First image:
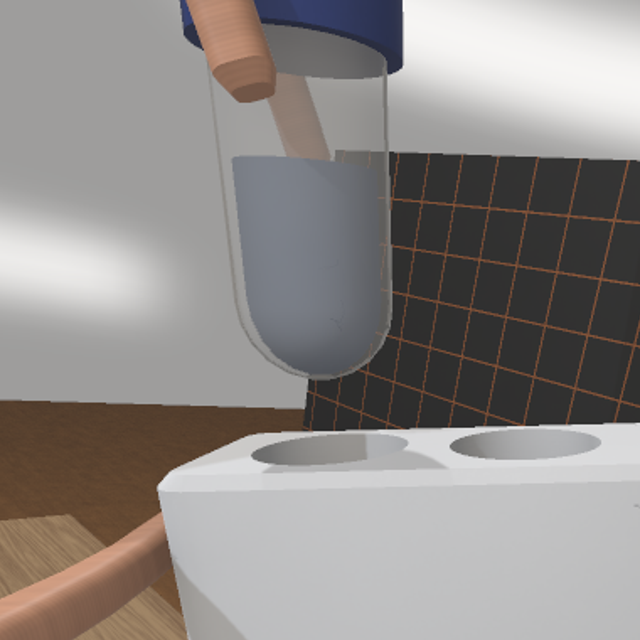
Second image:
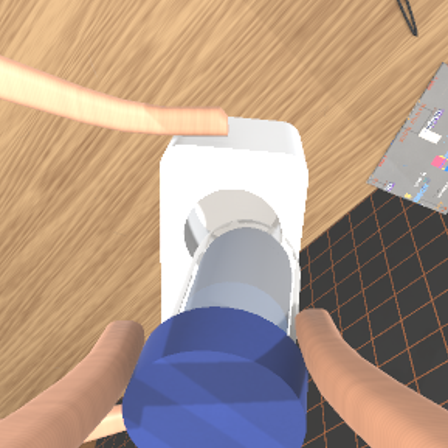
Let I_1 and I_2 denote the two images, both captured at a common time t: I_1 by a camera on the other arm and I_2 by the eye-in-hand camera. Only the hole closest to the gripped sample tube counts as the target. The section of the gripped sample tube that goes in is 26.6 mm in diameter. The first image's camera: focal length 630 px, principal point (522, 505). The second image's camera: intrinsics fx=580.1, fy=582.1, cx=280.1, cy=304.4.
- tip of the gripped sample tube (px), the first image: (321, 377)
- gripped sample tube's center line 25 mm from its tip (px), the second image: (239, 302)
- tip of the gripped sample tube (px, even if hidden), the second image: (251, 248)

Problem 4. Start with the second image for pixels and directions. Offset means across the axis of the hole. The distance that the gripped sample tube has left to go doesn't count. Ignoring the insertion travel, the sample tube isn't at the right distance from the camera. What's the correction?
Move it farther from the camera.

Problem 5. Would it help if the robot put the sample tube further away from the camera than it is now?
Yes
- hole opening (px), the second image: (233, 236)
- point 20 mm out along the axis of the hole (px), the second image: (229, 268)

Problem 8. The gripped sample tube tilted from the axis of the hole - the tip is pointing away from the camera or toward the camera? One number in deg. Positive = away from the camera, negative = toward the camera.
-5
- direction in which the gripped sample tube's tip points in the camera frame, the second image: [0.06, -0.56, 0.83]
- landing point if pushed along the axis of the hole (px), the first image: (328, 442)
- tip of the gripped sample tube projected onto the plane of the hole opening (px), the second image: (252, 230)

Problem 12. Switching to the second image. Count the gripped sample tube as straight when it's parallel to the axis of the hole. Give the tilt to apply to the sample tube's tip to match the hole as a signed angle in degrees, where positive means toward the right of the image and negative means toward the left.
-5°

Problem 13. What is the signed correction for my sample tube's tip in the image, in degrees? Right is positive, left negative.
-5°
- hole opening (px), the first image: (332, 447)
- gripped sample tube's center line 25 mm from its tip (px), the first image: (311, 229)
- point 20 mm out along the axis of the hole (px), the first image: (318, 334)

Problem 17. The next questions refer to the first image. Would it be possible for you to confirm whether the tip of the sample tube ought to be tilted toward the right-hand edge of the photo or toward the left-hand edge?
It ought to be tilted toward the right-hand edge.
